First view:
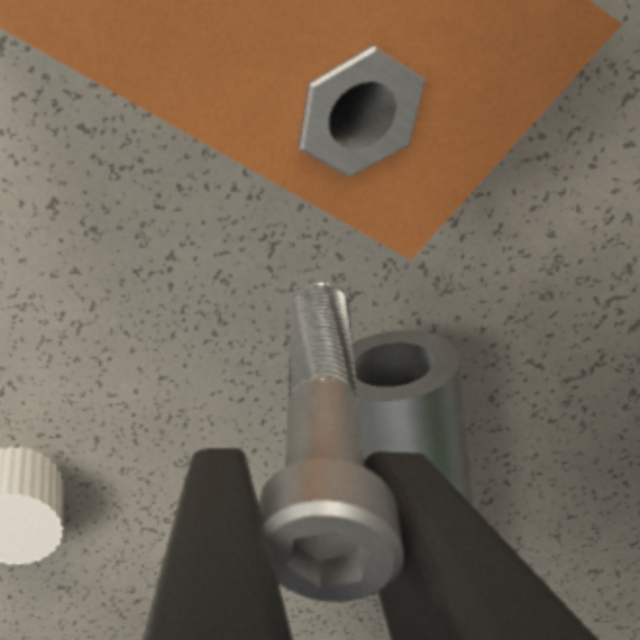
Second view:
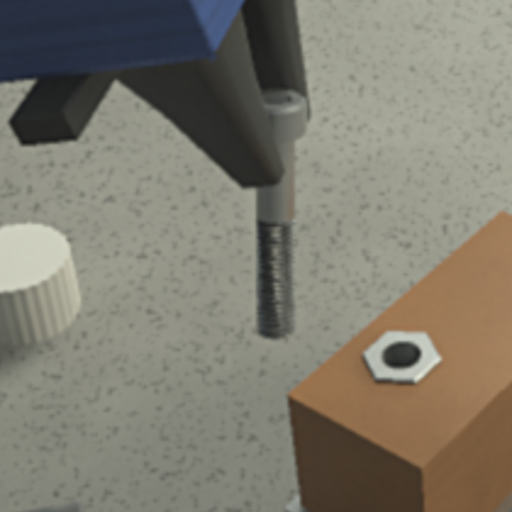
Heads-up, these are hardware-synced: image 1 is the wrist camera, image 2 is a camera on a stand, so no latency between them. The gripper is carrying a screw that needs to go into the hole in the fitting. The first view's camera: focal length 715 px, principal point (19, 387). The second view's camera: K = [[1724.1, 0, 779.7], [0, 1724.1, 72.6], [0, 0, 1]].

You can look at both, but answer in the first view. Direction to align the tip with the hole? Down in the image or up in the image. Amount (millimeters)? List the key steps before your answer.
Tip at (319, 306), hole at (362, 116)
Gap along the axis ≈ 3.1 mm
Pushed straight in, it lands at (313, 296)
Its miss has a component of 185.5 px down in the image
Scale that way ≈ 7.05 px/mm
Offset = 185.5 / 7.05 = 26.3 mm
Answer: Up, 26.3 mm
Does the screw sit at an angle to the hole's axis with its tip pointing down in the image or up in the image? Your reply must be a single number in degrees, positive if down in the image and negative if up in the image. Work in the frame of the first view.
0
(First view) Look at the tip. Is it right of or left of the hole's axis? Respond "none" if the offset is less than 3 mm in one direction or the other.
none
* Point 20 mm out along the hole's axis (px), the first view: (425, 161)
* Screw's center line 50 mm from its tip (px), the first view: (326, 541)
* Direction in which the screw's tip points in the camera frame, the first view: [0.32, -0.53, 0.79]
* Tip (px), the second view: (276, 331)
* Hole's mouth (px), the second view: (401, 355)
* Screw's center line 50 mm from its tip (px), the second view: (274, 110)
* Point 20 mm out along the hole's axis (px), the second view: (396, 284)
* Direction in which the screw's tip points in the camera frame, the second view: [-0.09, 0.94, 0.34]
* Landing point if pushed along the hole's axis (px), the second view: (277, 341)
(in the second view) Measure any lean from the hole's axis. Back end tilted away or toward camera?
away
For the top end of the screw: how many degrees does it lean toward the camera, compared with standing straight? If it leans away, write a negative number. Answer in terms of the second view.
-15°
